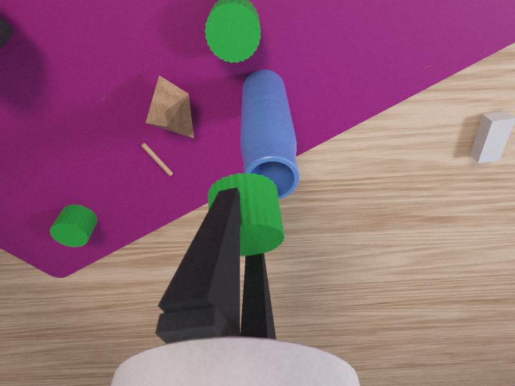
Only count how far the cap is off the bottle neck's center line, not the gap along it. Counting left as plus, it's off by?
16 mm
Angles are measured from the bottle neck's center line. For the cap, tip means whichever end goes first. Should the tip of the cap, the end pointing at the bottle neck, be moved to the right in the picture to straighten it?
Yes
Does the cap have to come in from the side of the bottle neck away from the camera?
Yes
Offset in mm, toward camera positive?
-3 mm
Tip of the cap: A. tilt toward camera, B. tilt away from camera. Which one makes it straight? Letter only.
B
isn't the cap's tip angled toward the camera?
yes
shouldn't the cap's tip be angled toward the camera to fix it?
no
